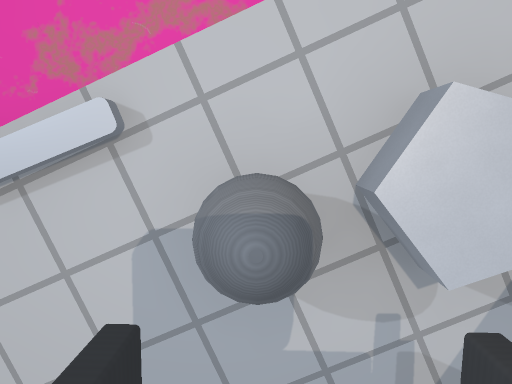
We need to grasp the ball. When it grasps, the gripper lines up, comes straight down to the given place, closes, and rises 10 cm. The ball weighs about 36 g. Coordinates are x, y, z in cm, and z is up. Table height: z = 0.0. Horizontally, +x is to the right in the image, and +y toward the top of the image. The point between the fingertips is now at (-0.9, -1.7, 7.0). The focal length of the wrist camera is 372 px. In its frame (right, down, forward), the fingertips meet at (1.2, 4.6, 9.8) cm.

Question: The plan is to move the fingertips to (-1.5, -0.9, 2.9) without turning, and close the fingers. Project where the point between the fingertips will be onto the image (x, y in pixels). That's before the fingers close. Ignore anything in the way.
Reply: (275, 277)

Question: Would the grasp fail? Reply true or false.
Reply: false
